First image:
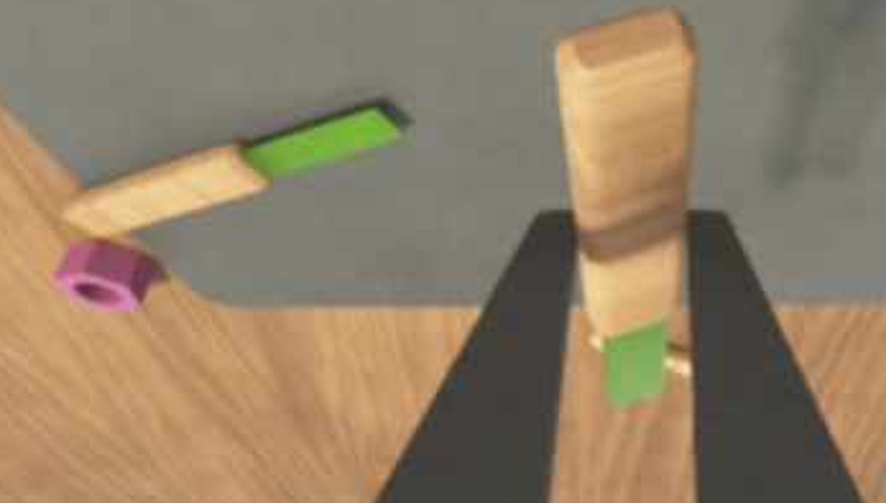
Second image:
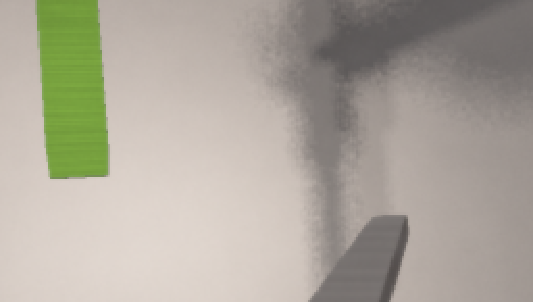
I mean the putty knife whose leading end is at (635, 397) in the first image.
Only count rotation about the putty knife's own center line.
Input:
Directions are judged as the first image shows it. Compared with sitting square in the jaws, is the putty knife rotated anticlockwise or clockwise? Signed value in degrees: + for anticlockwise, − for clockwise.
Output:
20
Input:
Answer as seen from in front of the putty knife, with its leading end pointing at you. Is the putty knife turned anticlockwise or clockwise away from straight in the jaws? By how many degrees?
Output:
Clockwise, 20°
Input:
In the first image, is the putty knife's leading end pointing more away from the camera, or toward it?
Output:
Away
